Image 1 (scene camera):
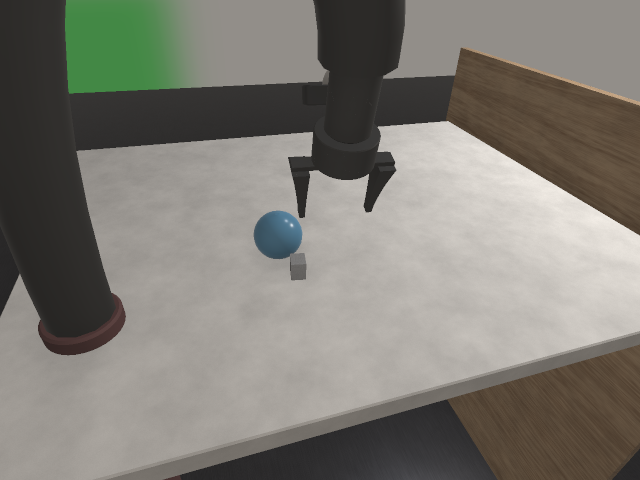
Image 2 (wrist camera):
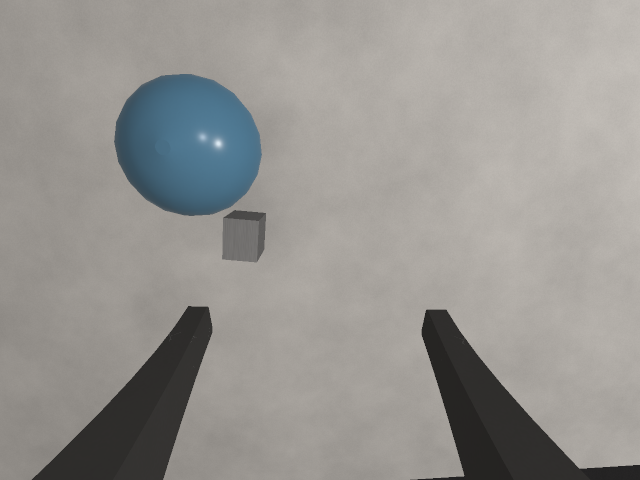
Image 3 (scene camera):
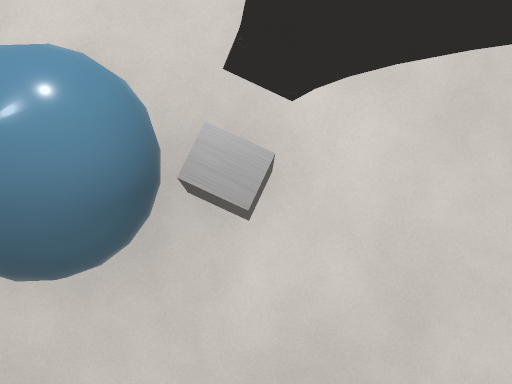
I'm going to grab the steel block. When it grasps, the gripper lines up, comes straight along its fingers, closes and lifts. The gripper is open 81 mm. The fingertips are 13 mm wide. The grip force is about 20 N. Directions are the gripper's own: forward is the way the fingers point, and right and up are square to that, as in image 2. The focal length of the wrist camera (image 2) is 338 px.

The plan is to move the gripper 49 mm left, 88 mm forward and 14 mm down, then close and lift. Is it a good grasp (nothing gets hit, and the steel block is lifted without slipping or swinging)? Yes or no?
Yes

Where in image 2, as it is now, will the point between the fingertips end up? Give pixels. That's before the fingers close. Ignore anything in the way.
(239, 238)

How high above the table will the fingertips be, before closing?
17 mm

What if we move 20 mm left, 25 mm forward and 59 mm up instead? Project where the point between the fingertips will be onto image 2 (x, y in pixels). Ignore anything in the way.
(264, 146)

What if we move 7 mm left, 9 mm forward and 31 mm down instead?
(300, 357)
